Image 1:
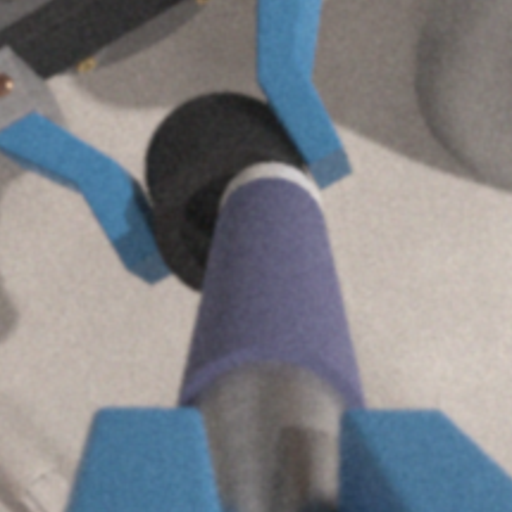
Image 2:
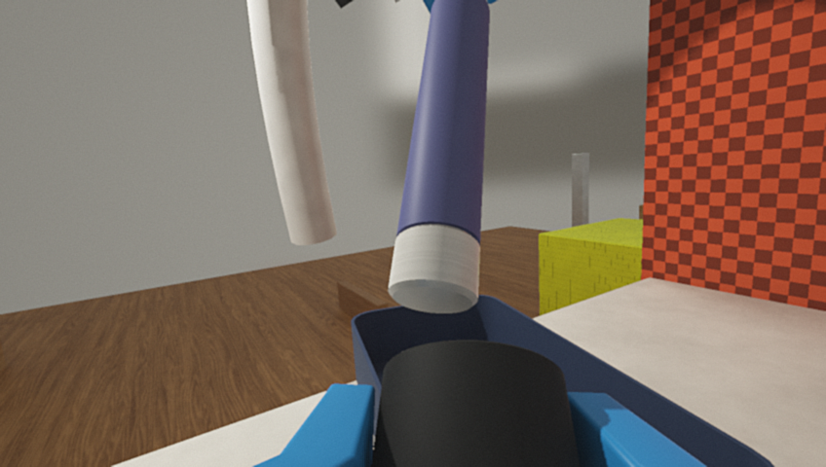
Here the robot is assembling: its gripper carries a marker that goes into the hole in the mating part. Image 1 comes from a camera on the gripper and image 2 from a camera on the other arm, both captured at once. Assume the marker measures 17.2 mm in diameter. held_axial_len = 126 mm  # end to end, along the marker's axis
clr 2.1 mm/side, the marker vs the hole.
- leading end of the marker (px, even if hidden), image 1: (271, 210)
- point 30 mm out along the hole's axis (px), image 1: (258, 307)

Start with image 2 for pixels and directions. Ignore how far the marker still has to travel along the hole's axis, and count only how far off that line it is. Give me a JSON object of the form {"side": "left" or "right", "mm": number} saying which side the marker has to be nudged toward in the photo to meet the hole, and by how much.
{"side": "right", "mm": 7.5}

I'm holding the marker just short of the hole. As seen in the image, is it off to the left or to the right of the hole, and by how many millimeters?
To the left, 7.5 mm
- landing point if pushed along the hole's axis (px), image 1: (262, 183)
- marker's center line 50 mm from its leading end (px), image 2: (451, 108)
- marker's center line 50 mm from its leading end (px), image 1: (271, 304)
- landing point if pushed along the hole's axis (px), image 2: (428, 363)

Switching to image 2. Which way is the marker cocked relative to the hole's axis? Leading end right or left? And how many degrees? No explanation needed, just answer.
left, 3°

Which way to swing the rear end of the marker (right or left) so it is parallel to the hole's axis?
left
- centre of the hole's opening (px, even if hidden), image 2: (471, 379)
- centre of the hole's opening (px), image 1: (238, 226)
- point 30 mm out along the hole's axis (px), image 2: (469, 249)

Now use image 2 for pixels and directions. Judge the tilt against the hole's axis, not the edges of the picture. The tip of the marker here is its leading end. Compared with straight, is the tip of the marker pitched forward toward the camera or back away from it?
The tip is pitched back away from the camera.

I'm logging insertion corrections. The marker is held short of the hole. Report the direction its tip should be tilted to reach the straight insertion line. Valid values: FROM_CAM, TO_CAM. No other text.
TO_CAM
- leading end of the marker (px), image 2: (432, 301)

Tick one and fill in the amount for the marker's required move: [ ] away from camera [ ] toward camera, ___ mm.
Away from camera, 6.0 mm

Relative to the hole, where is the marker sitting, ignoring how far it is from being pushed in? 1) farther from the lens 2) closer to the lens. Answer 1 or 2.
2

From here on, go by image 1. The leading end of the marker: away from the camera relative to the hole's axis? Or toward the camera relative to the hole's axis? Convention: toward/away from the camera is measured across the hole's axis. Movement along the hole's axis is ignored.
toward

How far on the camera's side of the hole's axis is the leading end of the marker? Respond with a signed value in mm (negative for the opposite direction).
7.1

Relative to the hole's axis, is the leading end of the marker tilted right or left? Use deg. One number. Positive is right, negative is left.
5

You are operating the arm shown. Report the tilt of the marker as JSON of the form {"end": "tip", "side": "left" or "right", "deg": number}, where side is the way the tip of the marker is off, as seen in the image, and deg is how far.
{"end": "tip", "side": "right", "deg": 5}
